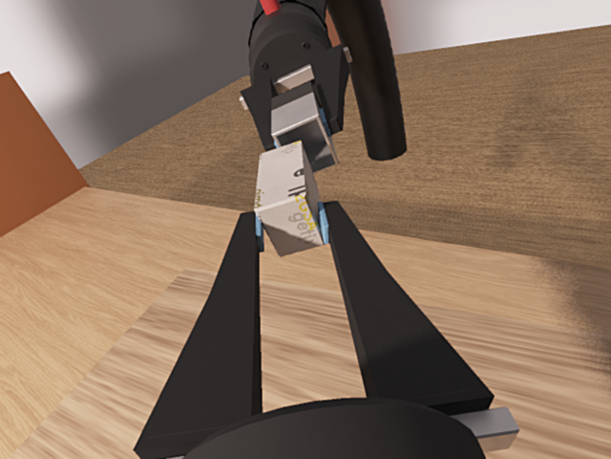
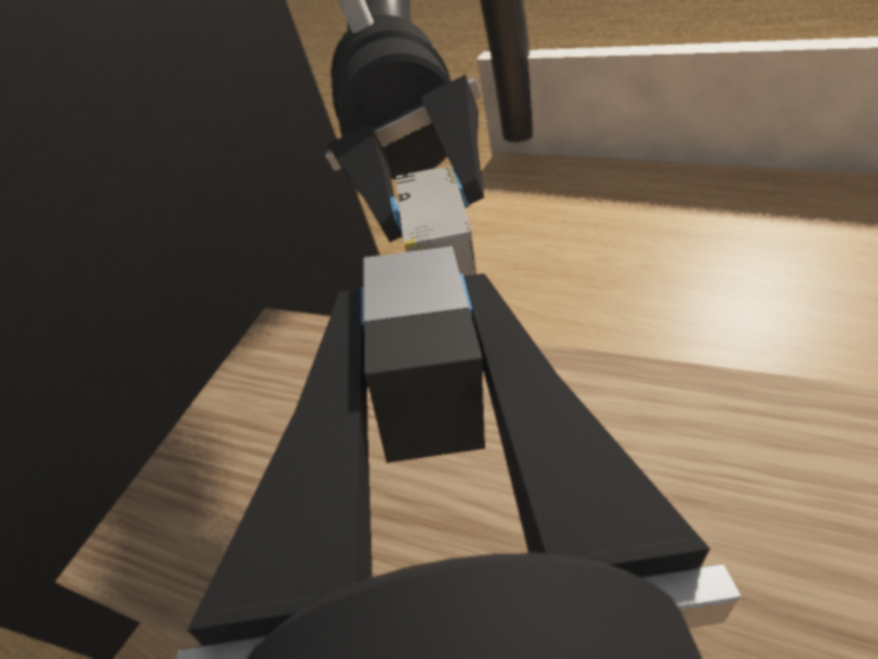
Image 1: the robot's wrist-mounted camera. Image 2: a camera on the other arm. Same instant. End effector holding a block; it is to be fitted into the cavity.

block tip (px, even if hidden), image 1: [289, 169]
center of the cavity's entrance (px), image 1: [306, 150]
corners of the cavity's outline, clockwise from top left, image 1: [276, 136], [316, 118], [335, 163], [298, 178]
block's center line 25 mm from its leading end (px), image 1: [290, 194]
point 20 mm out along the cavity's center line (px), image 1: [309, 169]
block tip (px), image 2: [444, 274]
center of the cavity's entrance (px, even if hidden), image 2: [414, 295]
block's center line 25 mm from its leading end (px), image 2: [436, 236]
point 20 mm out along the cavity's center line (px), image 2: [409, 263]
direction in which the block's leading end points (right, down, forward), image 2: [0.11, 0.66, -0.74]
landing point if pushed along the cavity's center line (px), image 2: [448, 293]
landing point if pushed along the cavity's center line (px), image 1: [289, 159]

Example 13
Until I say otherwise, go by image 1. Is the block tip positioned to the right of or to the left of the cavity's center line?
left

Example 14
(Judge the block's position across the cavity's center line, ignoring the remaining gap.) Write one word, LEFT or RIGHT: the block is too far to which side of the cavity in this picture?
LEFT

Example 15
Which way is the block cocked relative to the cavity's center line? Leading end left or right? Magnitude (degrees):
right, 1°

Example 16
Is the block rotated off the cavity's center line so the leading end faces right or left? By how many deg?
right, 1°

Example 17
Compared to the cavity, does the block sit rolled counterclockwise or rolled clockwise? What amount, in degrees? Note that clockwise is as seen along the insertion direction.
clockwise, 4°

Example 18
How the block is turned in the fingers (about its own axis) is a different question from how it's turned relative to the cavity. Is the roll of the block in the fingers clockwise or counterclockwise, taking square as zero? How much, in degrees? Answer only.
counterclockwise, 14°

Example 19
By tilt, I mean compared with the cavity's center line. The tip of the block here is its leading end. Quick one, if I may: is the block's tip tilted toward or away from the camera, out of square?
Away

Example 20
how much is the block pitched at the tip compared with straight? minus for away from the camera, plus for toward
-3°

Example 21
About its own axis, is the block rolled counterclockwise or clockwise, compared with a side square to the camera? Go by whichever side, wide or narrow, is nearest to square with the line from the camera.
counterclockwise

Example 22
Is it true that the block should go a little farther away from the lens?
No

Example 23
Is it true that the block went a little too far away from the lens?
Yes
